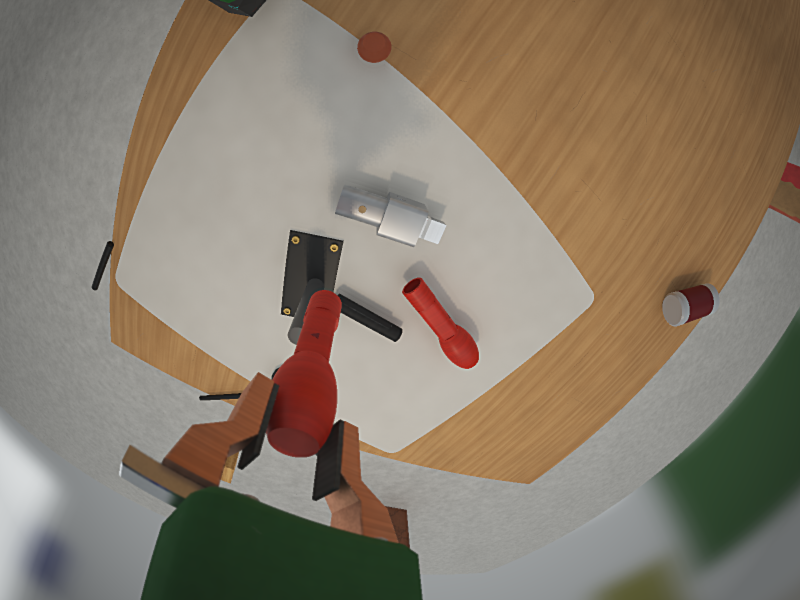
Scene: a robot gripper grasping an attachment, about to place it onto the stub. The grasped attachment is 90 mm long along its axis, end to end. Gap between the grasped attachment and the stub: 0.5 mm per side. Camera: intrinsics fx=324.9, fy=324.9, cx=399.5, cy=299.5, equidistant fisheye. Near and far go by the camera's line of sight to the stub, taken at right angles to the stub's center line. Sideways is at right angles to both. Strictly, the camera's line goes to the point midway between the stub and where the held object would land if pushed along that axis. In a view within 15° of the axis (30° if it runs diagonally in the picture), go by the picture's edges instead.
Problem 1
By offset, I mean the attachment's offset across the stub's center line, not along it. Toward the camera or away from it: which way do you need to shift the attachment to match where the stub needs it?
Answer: Away

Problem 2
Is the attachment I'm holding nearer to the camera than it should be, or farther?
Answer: It's nearer than it should be.

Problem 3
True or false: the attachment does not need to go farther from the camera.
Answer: False

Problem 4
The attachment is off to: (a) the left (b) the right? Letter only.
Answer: b

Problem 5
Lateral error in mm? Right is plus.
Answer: 9 mm
